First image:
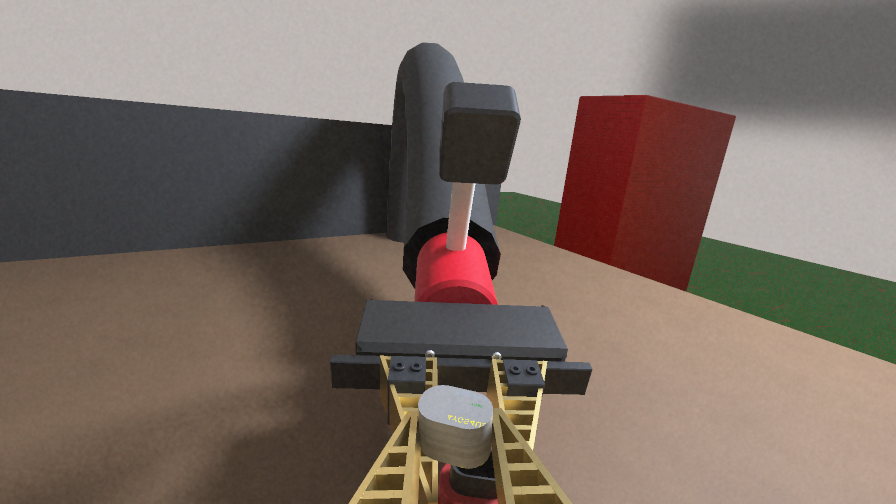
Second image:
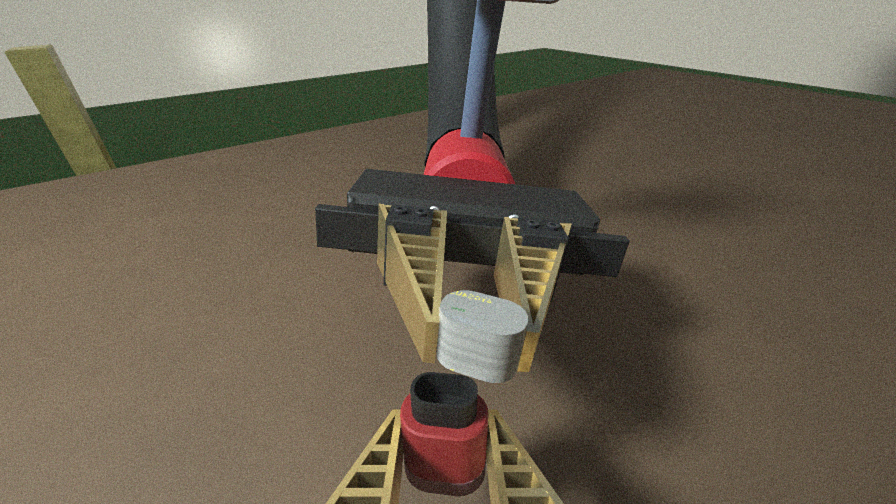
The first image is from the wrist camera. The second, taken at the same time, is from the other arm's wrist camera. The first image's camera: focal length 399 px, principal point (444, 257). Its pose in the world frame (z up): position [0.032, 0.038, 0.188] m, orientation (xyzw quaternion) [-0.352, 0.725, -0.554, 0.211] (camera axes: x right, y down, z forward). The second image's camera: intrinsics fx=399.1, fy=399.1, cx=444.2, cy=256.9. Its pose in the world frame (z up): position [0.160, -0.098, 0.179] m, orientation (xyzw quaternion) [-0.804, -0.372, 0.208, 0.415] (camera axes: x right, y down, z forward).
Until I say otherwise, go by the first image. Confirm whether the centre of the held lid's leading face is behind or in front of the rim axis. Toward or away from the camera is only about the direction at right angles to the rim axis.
In front
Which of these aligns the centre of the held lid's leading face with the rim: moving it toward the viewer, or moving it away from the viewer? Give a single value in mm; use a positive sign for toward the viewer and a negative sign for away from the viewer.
-4
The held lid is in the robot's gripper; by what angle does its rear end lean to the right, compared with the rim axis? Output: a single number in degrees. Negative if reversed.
-4.4
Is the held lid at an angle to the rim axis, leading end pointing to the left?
No
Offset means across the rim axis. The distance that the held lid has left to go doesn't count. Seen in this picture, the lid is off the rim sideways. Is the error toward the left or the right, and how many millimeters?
Toward the left, 9 mm
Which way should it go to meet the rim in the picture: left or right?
Right
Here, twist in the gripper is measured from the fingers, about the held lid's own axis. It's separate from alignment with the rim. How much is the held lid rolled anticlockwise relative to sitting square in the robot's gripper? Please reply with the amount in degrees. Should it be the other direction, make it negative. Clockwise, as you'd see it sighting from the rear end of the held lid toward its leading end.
-18.7
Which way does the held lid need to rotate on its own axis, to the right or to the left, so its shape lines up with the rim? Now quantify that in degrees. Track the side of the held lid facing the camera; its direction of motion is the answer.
Right, 12.4 degrees
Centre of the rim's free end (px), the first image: (479, 462)
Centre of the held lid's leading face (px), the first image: (455, 444)
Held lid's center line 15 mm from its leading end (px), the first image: (455, 409)
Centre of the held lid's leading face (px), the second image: (476, 358)
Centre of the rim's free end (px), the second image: (443, 388)
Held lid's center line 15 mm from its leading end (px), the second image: (482, 316)
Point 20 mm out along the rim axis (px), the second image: (442, 336)
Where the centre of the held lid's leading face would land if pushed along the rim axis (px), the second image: (475, 383)
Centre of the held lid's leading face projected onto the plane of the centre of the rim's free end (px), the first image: (452, 466)
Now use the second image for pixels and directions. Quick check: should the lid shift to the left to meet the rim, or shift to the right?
It should shift to the left.
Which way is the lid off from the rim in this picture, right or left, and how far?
Right, 10 mm
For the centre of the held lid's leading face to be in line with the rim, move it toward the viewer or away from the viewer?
Toward
